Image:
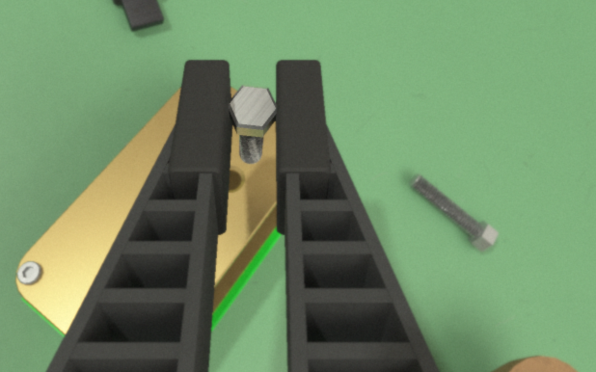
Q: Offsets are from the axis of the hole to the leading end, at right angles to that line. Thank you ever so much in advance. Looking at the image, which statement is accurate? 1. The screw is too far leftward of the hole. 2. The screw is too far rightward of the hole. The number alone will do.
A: 2

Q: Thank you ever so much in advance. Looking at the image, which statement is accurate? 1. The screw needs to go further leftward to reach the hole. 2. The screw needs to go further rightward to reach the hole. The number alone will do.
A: 1

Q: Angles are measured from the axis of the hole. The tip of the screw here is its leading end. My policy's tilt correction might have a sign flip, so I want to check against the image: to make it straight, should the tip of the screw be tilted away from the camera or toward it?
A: The tip should be tilted toward the camera.

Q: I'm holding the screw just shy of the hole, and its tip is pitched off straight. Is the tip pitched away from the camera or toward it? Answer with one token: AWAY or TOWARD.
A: AWAY

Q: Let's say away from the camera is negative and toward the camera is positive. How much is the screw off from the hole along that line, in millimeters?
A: +2 mm
